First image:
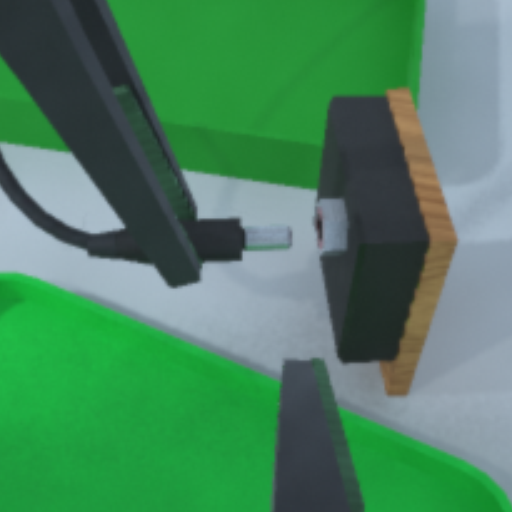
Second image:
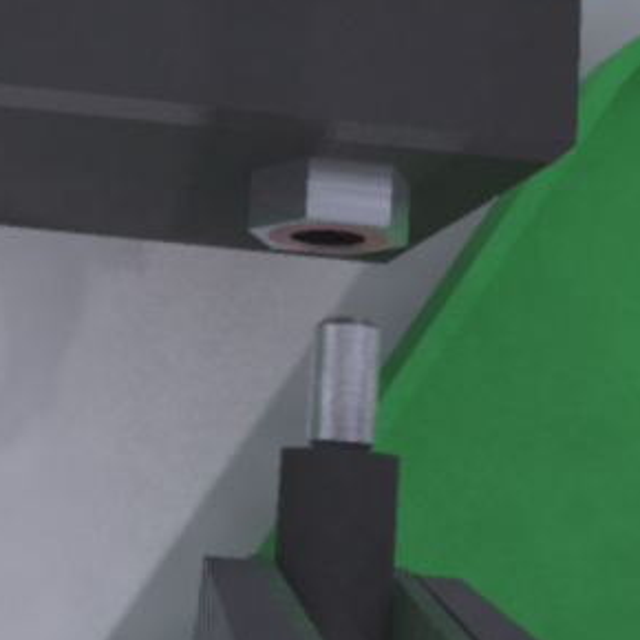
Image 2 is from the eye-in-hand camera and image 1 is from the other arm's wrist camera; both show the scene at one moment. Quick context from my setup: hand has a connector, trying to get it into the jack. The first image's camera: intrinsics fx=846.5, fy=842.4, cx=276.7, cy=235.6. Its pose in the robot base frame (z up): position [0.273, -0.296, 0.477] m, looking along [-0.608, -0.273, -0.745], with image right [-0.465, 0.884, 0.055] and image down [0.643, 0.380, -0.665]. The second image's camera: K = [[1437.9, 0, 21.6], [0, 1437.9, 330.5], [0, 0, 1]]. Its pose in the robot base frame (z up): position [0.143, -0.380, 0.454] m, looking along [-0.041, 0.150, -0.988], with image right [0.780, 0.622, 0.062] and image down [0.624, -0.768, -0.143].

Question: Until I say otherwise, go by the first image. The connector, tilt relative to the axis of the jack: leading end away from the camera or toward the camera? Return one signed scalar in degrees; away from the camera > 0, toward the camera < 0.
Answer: 0
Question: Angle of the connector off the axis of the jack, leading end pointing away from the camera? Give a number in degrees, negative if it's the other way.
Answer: 0
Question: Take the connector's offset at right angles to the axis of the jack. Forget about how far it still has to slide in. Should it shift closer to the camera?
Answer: No
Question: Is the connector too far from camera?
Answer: No
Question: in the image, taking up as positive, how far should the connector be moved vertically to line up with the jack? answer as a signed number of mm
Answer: +1.8 mm
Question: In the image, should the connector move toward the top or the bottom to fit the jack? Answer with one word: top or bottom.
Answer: top
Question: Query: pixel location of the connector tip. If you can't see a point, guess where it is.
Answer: (291, 237)
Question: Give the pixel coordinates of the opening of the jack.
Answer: (320, 227)
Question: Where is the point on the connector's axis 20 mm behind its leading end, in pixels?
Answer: (199, 241)
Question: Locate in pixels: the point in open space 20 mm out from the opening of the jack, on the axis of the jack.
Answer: (230, 231)
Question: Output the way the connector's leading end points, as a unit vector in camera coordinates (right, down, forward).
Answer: [0.99, -0.04, 0.10]
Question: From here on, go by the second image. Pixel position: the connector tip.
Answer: (347, 320)
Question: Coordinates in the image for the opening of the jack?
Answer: (327, 237)
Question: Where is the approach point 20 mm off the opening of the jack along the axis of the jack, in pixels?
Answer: (314, 478)
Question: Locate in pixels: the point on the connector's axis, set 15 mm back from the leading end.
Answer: (337, 502)
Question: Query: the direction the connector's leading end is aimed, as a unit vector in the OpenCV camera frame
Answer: [0.09, -0.99, 0.14]
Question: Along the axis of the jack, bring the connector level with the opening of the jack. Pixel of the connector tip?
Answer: (351, 241)
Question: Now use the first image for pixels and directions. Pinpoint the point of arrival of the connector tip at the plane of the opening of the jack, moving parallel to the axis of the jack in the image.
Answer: (321, 235)
